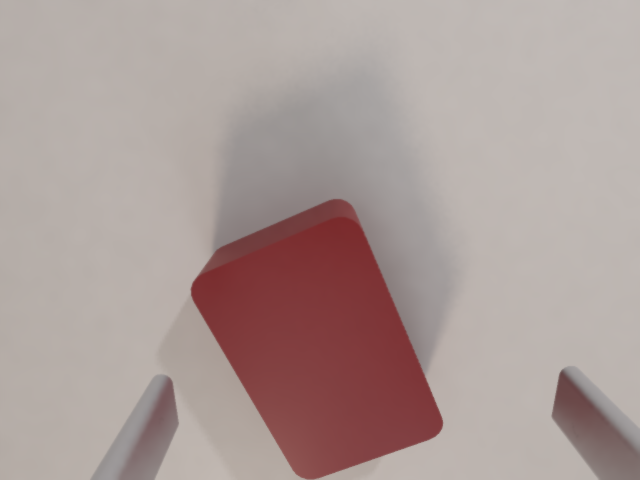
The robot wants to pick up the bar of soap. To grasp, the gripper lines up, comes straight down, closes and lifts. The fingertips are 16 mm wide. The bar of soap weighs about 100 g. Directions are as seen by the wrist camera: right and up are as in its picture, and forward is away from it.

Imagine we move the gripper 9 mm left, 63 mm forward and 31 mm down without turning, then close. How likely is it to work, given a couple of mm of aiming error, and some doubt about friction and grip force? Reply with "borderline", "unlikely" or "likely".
borderline

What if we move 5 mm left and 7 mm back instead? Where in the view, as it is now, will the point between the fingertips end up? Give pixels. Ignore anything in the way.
(346, 410)

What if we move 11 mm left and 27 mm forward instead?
(320, 363)

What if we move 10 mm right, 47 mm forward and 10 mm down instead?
(377, 373)

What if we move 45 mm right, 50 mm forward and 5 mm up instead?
(475, 328)
